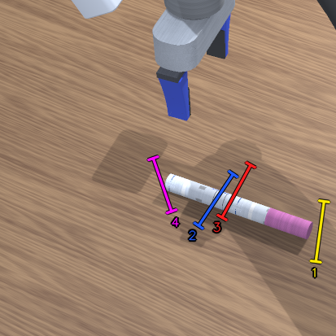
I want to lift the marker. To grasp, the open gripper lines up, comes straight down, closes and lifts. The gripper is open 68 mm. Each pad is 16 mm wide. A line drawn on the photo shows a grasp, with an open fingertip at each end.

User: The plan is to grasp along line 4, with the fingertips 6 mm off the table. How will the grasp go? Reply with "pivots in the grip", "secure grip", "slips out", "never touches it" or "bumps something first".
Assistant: slips out
